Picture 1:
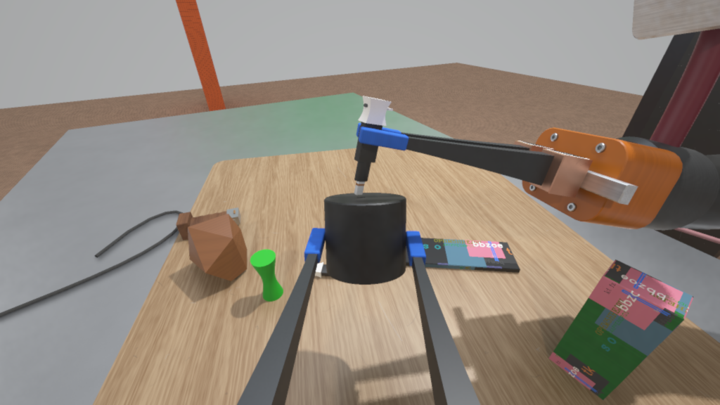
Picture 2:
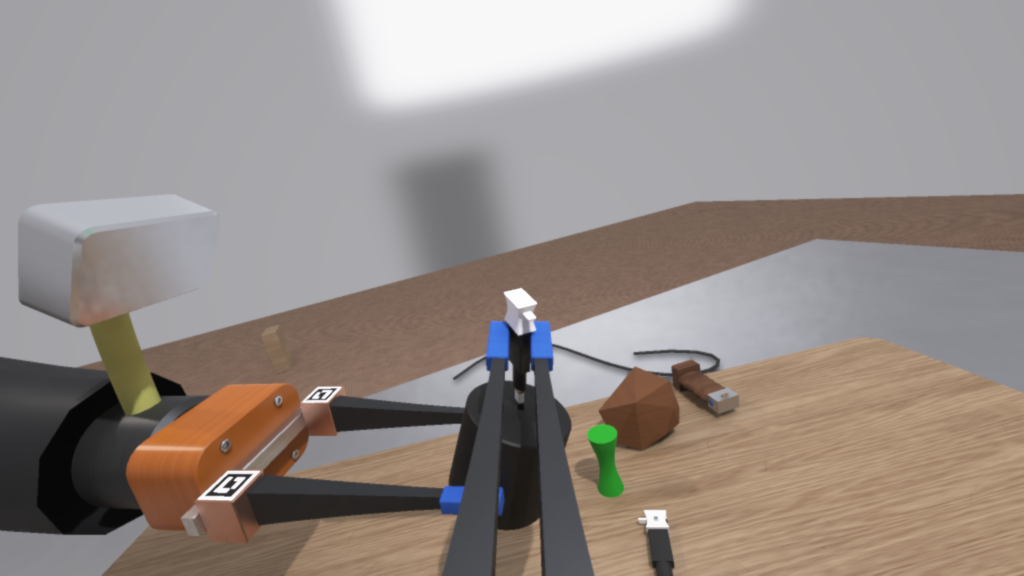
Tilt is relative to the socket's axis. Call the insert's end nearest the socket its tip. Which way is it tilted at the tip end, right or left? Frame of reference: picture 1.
left

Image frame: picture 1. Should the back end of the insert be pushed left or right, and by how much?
Left, 12°

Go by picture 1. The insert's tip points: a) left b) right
a

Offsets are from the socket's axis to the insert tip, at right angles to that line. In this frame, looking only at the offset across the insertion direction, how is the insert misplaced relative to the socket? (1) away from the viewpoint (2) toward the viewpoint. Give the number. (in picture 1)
2

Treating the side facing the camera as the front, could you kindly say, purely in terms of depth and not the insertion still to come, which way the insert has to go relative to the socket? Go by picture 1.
Toward the back

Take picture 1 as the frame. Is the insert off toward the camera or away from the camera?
toward the camera

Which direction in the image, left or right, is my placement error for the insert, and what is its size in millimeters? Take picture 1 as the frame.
Left, 1.7 mm

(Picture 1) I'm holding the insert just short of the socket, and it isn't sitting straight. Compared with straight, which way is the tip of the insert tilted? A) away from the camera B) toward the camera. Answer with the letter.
A

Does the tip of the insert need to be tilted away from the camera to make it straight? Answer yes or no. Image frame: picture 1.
no

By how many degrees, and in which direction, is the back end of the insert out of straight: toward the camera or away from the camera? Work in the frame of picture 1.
12°, toward the camera

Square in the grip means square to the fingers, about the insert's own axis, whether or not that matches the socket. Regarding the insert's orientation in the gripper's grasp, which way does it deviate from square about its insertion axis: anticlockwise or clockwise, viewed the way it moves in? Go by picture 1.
Anticlockwise

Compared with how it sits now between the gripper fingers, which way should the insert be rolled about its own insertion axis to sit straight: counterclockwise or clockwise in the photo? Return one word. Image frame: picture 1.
clockwise

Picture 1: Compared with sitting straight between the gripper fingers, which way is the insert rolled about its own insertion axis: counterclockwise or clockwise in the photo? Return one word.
counterclockwise

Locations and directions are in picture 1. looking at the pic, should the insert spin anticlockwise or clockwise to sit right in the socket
clockwise

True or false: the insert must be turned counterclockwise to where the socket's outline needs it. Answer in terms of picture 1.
False
